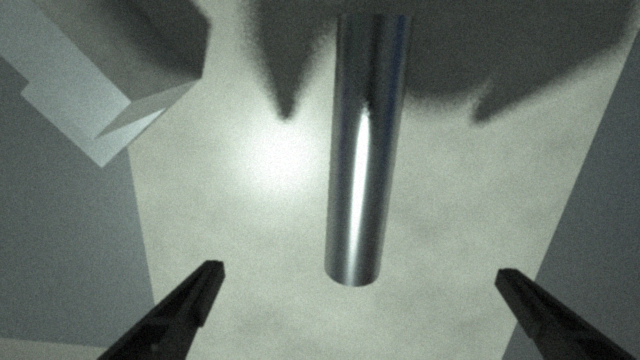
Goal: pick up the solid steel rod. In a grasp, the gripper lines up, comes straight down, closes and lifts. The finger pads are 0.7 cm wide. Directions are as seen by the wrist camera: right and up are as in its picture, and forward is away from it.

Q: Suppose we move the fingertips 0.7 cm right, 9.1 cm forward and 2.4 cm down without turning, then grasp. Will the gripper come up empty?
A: Yes.

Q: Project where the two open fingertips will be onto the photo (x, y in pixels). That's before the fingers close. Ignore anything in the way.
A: [279, 267] and [426, 271]

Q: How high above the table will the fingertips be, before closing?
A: 1.2 cm

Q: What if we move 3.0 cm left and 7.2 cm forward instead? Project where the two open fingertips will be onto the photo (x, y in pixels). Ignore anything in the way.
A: [207, 232] and [370, 236]

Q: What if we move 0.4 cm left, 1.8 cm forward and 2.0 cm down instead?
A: [228, 308] and [461, 316]
